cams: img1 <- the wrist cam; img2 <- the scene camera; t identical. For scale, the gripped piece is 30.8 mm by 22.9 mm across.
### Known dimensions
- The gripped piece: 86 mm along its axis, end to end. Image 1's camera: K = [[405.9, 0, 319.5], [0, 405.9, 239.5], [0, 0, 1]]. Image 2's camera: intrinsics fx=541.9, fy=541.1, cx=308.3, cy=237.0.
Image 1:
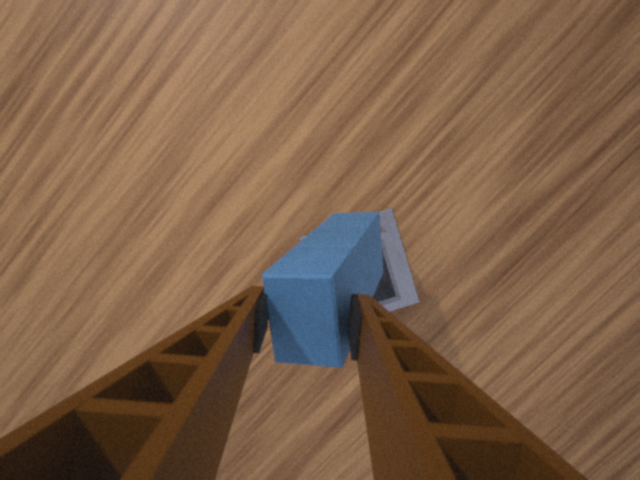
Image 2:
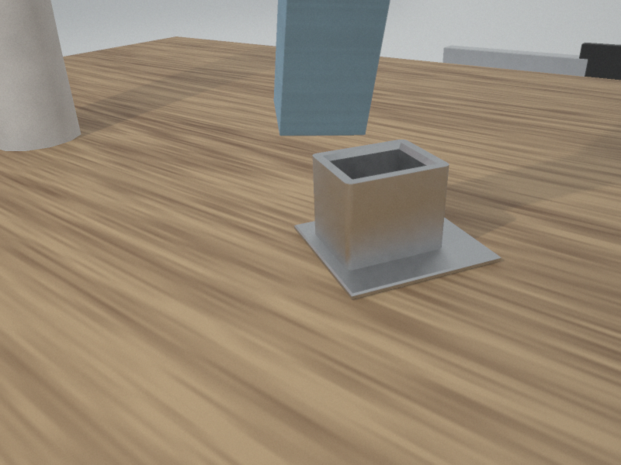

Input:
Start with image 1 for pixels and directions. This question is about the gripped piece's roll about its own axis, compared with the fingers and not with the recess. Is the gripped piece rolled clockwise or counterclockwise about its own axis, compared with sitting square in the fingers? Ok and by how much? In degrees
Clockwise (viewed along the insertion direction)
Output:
11 degrees counterclockwise
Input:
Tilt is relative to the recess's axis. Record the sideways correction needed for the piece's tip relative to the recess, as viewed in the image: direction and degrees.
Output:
Left, 17°
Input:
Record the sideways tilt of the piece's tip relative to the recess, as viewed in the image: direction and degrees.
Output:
Right, 17°
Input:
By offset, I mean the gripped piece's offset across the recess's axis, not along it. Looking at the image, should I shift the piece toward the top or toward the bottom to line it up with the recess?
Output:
Shift it toward the bottom of the image.
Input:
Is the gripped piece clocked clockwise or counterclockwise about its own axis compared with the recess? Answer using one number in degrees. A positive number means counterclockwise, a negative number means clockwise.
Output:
-13
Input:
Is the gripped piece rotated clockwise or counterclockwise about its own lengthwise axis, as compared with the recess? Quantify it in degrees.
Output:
13 degrees clockwise
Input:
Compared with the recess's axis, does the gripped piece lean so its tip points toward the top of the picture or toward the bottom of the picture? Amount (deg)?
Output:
6 degrees up
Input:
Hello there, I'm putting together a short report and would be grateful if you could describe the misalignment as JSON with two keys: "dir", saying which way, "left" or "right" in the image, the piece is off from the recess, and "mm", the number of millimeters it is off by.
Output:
{"dir": "left", "mm": 7}
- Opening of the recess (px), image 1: (367, 277)
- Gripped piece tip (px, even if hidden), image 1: (358, 242)
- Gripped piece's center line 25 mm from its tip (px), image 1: (347, 258)
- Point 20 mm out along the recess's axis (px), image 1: (372, 288)
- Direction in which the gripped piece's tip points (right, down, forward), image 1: [0.29, -0.28, 0.91]
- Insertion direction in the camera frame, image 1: [0.00, -0.19, 0.98]
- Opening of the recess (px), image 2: (378, 159)
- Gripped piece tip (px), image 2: (318, 119)
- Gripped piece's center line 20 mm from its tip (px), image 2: (323, 69)
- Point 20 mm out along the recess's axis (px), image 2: (379, 110)
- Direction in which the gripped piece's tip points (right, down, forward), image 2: [-0.08, 0.70, 0.71]
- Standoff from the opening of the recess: 20 mm
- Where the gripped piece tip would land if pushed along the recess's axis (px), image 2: (319, 169)
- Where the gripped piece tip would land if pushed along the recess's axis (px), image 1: (355, 235)
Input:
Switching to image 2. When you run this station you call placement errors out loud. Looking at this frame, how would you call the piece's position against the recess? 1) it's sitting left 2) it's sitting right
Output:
1
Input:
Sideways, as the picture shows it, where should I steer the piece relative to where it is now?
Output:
Further right
